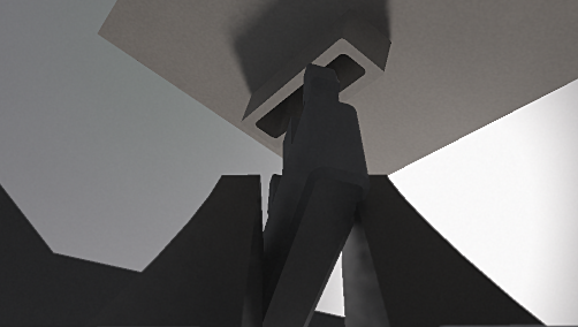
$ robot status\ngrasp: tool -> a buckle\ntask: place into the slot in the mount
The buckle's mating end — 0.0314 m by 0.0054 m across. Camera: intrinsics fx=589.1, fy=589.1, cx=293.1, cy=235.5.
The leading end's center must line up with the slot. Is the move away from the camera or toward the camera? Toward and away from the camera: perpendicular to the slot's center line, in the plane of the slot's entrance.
Away

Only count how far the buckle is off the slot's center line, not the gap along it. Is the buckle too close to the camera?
Yes.

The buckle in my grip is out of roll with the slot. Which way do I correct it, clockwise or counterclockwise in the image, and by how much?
Clockwise, by 23°.

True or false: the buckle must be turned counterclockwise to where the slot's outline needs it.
False

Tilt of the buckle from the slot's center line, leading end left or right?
Left

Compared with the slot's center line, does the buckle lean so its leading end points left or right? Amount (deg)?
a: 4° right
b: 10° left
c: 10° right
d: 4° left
b

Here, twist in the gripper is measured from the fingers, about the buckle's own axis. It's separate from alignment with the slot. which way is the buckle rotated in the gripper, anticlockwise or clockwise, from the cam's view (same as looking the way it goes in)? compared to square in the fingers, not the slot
clockwise

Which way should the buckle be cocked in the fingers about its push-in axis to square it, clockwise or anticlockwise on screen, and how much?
anticlockwise, 16°

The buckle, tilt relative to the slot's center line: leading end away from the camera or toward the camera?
Away

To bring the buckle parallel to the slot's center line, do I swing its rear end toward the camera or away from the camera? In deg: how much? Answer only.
22° away
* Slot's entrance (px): [305, 100]
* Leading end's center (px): [300, 131]
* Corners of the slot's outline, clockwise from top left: [253, 124], [343, 51], [368, 71], [275, 139]
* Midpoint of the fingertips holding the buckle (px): [303, 219]
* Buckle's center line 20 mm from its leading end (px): [302, 191]
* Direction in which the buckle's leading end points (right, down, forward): [-0.01, -0.65, 0.76]
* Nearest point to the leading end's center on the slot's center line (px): [292, 141]
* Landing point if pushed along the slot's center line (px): [313, 89]
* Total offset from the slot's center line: 4.0 mm
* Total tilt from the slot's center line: 24°
